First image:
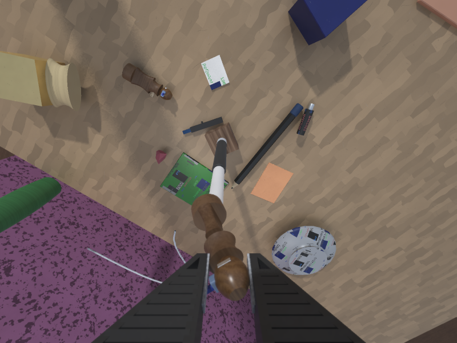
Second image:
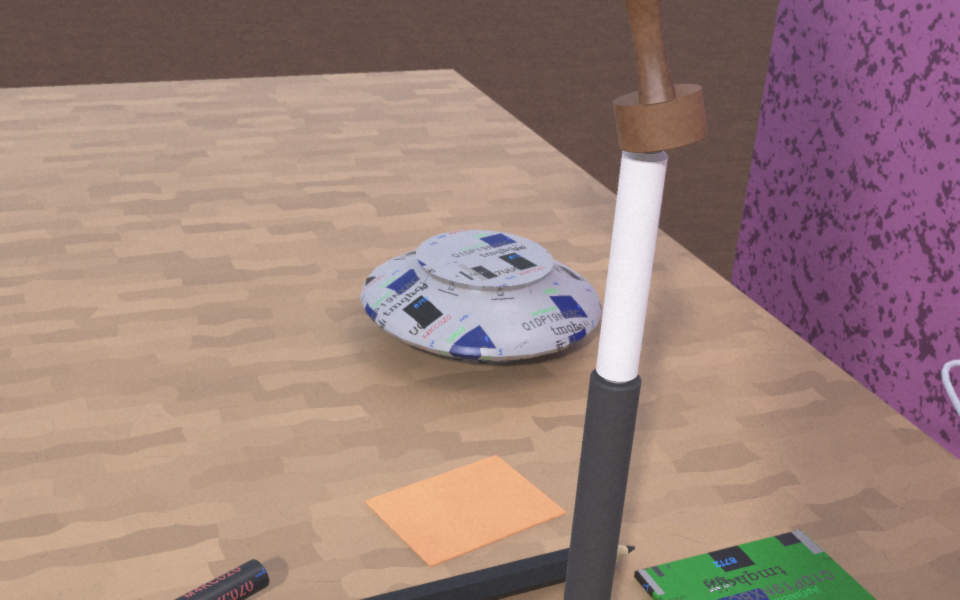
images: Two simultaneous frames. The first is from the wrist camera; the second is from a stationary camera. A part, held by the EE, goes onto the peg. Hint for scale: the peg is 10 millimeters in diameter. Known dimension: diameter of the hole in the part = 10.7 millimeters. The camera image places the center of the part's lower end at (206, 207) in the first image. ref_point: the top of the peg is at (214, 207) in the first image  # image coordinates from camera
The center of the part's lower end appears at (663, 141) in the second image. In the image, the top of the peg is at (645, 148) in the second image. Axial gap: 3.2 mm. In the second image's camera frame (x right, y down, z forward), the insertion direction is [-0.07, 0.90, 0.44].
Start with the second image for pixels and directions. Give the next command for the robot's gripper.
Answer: Tilt the part's back end 16° to the right and 5° toward the viewer, pivoting on its leading end. Move the part 0.0036 m to the left and 0.0037 m away from the viewer. Then guide it straight on.
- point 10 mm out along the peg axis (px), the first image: (213, 217)
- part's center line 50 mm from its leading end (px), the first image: (232, 277)
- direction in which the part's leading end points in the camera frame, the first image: [-0.29, -0.38, 0.88]
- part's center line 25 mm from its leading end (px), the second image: (646, 24)
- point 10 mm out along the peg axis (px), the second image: (651, 104)
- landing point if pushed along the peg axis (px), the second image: (661, 155)
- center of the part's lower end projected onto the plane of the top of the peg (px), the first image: (207, 204)
